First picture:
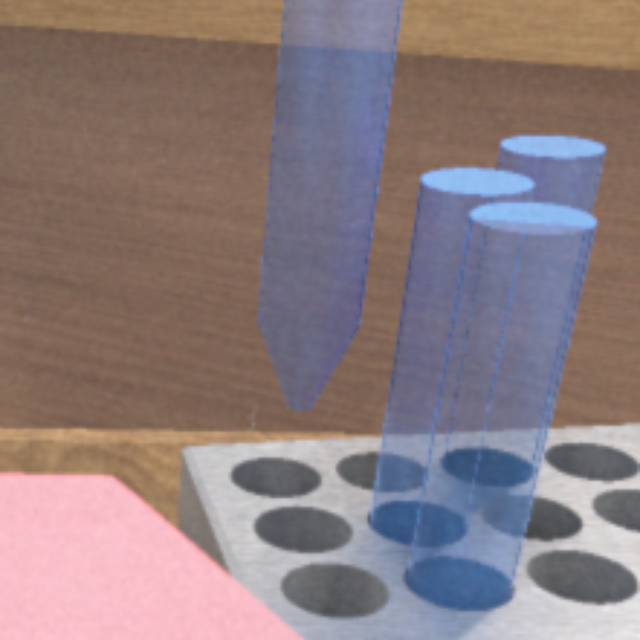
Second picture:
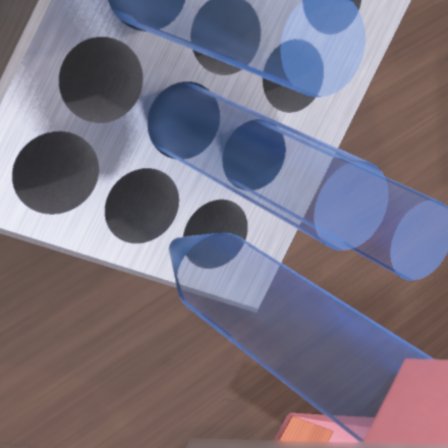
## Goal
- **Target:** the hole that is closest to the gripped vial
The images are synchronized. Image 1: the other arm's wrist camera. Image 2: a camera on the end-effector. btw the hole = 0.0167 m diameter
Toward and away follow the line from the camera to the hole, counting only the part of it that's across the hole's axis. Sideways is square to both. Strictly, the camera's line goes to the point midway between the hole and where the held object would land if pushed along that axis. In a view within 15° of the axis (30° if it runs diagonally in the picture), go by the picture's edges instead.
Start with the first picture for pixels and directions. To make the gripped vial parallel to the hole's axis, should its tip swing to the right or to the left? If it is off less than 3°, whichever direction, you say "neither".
neither

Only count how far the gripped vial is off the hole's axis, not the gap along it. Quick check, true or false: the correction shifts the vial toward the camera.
True

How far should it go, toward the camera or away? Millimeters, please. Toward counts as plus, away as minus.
+2 mm

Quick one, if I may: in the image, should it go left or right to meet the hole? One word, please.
right
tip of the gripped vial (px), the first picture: [299, 406]
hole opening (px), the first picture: [302, 528]
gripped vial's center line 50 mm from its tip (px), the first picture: [334, 73]
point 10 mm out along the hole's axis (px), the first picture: [309, 476]
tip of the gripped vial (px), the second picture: [178, 246]
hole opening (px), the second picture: [142, 206]
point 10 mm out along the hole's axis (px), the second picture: [165, 221]
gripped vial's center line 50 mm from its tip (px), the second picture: [336, 358]
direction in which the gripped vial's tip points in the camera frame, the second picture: [-0.67, -0.35, 0.65]
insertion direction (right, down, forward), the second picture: [-0.67, -0.35, 0.65]
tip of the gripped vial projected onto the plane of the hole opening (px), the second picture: [127, 211]
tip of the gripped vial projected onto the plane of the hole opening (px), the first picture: [286, 521]

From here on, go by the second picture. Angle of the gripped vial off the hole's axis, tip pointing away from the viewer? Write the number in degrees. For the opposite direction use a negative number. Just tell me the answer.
0
